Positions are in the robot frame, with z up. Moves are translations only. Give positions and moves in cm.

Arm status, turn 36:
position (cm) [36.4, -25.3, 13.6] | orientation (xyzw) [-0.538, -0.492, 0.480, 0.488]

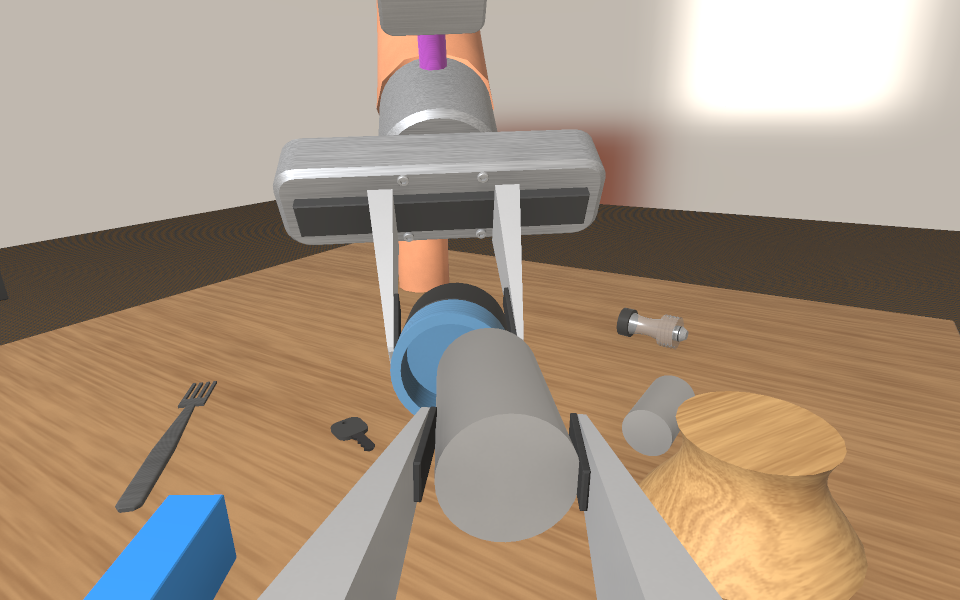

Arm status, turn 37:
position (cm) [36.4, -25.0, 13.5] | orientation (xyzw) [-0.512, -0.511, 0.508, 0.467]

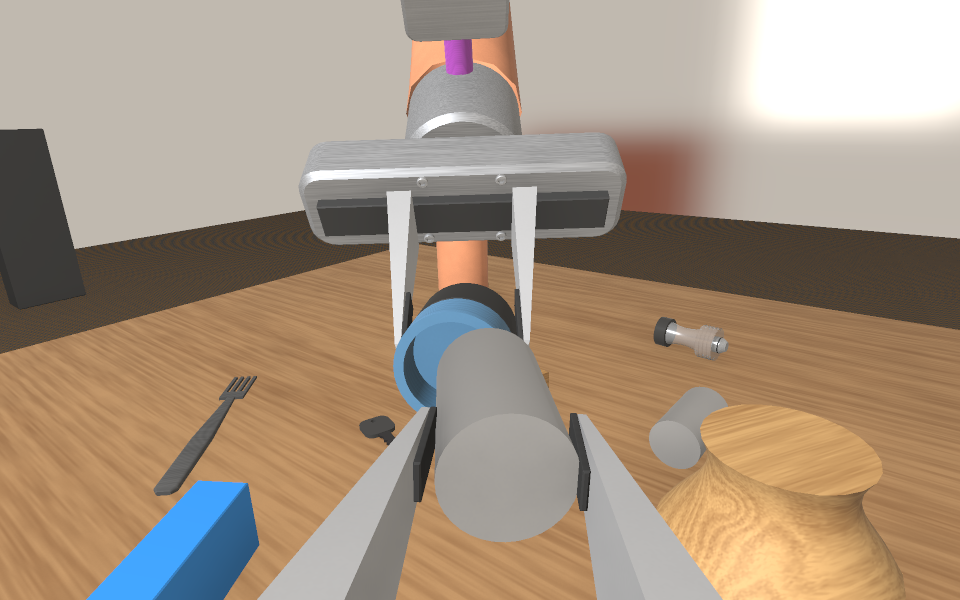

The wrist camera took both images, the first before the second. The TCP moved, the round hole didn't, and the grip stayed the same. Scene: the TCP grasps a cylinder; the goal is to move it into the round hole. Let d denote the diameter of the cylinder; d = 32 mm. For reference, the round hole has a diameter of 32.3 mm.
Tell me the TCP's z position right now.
13.5 cm
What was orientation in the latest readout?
[-0.512, -0.511, 0.508, 0.467]
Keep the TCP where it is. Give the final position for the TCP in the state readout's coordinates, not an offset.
[36.4, -25.0, 13.5]
